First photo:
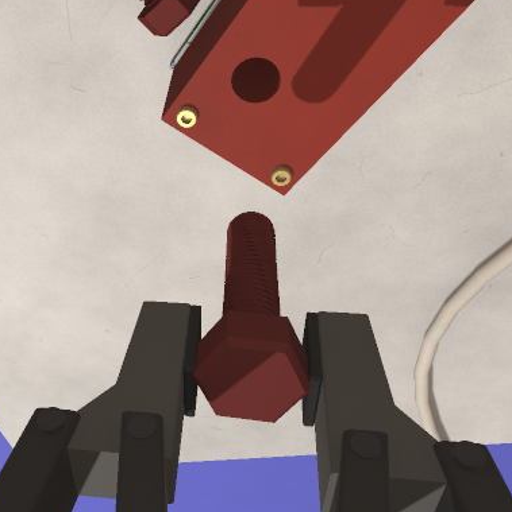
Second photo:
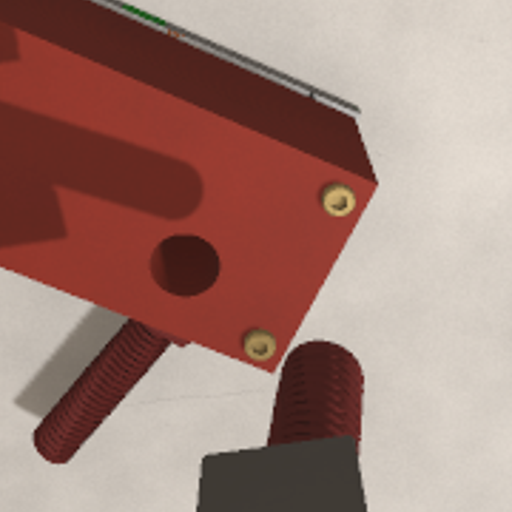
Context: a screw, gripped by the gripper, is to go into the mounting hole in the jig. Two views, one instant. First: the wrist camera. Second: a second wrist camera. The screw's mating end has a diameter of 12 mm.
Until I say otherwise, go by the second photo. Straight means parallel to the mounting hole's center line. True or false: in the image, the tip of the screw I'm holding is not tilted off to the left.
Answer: True
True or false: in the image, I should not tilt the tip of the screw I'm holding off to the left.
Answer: False
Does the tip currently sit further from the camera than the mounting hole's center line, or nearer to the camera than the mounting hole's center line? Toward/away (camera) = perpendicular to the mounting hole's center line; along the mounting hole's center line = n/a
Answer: nearer
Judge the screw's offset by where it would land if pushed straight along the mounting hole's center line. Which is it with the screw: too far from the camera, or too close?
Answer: Too close to the camera, 4 mm.
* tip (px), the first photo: x=251, y=231
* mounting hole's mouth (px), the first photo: x=255, y=80
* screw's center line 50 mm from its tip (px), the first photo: x=251, y=359
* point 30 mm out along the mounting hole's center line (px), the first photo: x=254, y=136
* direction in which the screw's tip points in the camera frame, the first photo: [0.12, -0.50, 0.86]
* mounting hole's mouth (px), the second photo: x=184, y=265
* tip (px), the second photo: x=322, y=373
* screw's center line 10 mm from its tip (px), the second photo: x=316, y=421
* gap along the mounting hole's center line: 37 mm
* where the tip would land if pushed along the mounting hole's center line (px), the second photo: x=305, y=245
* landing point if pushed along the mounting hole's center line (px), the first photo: x=253, y=153
